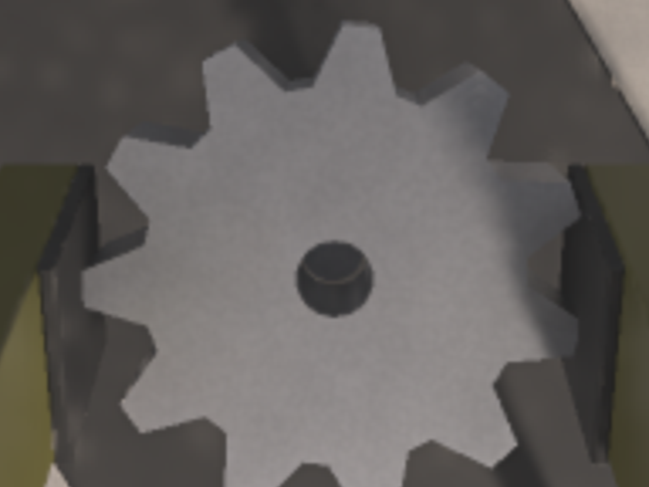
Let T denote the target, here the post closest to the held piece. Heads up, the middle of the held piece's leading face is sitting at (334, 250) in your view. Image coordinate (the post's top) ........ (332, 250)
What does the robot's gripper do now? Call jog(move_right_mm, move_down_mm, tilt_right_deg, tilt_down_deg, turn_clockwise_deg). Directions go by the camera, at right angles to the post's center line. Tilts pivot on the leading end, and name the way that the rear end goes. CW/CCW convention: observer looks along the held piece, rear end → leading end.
jog(-0.2, 0.3, 0, 0, 0)
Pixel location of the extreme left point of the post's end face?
(301, 250)
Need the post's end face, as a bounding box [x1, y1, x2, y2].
[301, 220, 363, 280]
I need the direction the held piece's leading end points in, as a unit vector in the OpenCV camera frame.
[0.00, -0.14, 0.99]
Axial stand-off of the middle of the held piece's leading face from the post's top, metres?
Hard to tell when looking along the axis: about 0.0000 to 0.0080 m. A side view would help.
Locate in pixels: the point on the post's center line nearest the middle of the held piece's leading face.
(332, 253)
